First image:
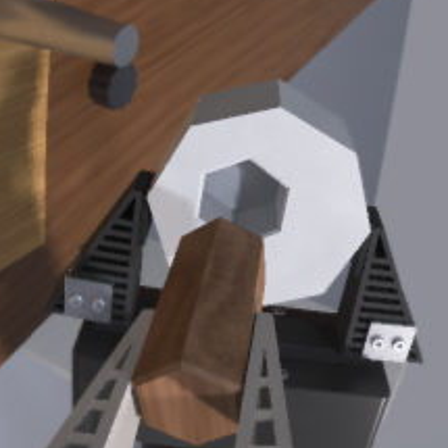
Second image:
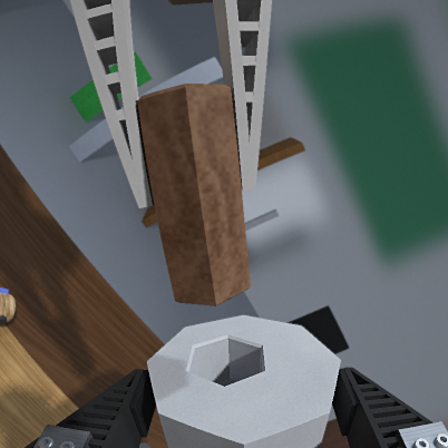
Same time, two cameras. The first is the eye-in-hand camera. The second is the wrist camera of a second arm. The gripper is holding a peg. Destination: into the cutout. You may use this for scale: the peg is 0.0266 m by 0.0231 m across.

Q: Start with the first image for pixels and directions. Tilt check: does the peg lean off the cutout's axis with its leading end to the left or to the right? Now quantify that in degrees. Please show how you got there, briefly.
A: Leading end at [224, 254]
50 mm back along its center line: [195, 379]
If it were straight, that would be at [215, 366]
The difference has a component of 20.0 px to the left
At about 4.57 px/mm, that's 20.0 / 4.57 = 4.4 mm
Its rear end leans asin(4.4 / 50) = 5° that way, so its leading end points to the right
Final answer: 5° right
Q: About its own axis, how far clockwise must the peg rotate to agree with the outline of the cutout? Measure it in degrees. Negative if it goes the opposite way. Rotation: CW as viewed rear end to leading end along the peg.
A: 12
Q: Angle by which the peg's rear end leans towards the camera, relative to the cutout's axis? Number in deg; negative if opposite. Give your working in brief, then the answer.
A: Leading end at [224, 254]
50 mm back along its center line: [195, 379]
If it were straight, that would be at [215, 366]
The difference has a component of 15.2 px further from the camera
At about 3.46 px/mm, that's 15.2 / 3.46 = 4.4 mm
Its rear end leans asin(4.4 / 50) = 5° that way, so its leading end points nearer to the camera
Final answer: -5
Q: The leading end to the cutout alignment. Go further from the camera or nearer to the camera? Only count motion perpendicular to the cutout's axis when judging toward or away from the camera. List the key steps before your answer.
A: The first image: leading end at [224, 254], cutout at [241, 203]
The second image: leading end at [210, 287], cutout at [226, 357]
Let g be the gap along the axis, d the offset away from the first image's camera, and s the offset to the right in the first image
s ≈ -4.0 mm
In the first image it looks 14.7 mm out along the axis: 0.42 g + 0.91 d + 0.02 s = 14.7
In the second image it looks 22.3 mm out along the axis: 0.8 g - 0.59 d + 0.01 s = 22.3
Solving: g = 29.8 mm, d = 2.5 mm
Final answer: Nearer
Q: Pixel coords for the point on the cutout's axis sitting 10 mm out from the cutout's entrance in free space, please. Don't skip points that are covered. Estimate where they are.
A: [240, 217]
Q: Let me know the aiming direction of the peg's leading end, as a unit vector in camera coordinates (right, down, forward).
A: [0.00, -0.40, 0.92]
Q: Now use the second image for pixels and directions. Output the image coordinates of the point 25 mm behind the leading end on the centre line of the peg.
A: [199, 211]
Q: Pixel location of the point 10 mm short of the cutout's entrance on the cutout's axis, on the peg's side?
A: [225, 335]
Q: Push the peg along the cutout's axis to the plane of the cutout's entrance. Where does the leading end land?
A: [215, 362]
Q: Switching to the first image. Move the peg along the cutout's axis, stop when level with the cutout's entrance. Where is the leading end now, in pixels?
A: [228, 209]
